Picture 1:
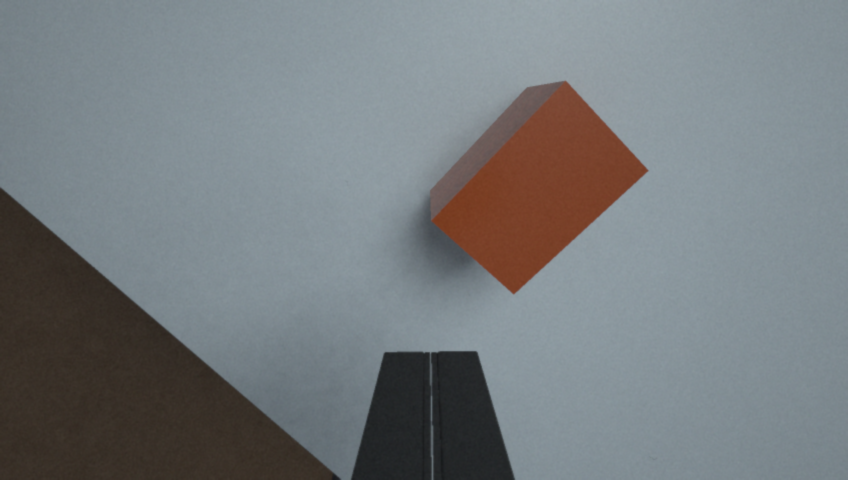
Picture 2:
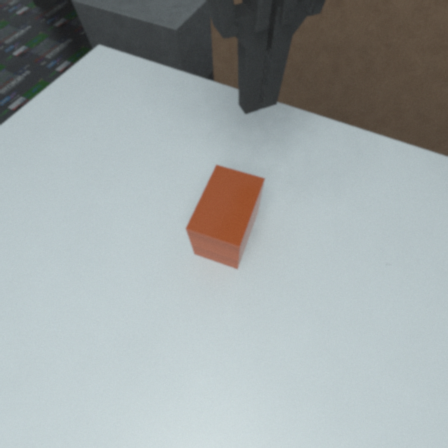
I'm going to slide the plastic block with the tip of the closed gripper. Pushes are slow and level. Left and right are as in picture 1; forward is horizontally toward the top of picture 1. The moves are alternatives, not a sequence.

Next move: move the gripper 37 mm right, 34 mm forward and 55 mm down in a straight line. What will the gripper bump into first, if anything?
The plastic block

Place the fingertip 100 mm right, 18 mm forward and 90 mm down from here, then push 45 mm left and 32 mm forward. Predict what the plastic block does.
It slides, and turns counterclockwise by about 45° (seen from above).

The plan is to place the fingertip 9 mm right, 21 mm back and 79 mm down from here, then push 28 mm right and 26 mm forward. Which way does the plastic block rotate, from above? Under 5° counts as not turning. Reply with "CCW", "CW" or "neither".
CCW

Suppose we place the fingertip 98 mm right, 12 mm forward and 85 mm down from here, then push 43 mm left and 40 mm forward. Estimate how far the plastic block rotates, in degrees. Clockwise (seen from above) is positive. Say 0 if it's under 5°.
-41

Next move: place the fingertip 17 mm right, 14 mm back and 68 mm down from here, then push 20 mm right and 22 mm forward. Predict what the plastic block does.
It slides, and turns counterclockwise by about 20° (seen from above).

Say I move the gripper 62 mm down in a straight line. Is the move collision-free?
Yes

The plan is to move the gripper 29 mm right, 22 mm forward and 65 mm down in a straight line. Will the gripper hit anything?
Yes
